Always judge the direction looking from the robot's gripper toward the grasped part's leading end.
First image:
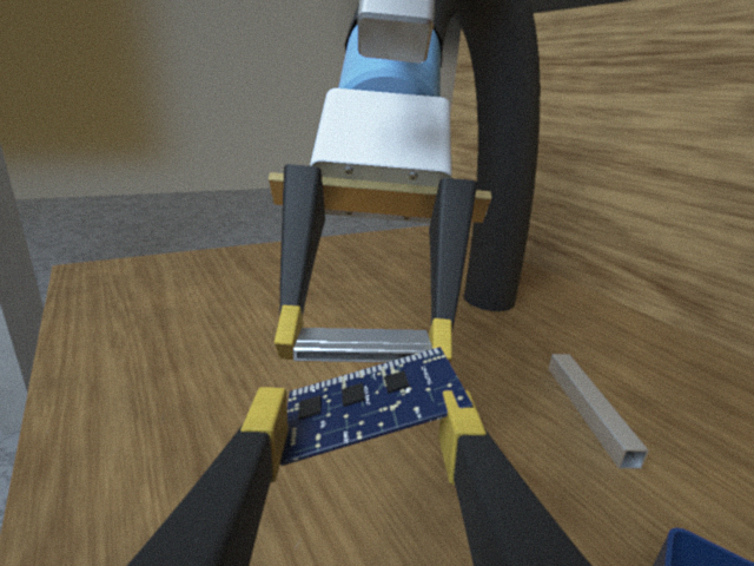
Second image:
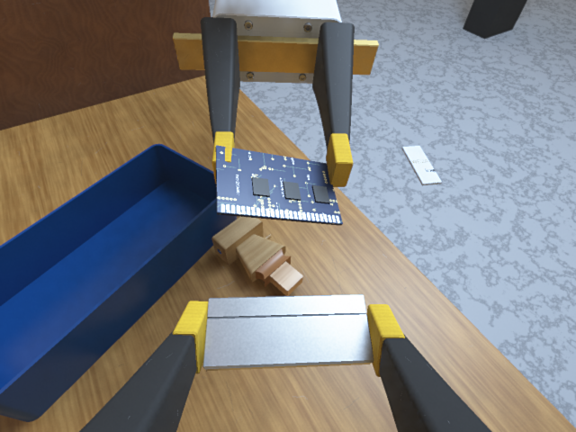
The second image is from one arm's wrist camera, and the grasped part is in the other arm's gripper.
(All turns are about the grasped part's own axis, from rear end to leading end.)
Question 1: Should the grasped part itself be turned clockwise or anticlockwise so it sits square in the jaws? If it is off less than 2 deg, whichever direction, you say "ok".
Clockwise

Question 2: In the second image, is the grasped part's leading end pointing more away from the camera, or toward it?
Toward

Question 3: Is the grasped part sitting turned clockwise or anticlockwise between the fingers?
Anticlockwise
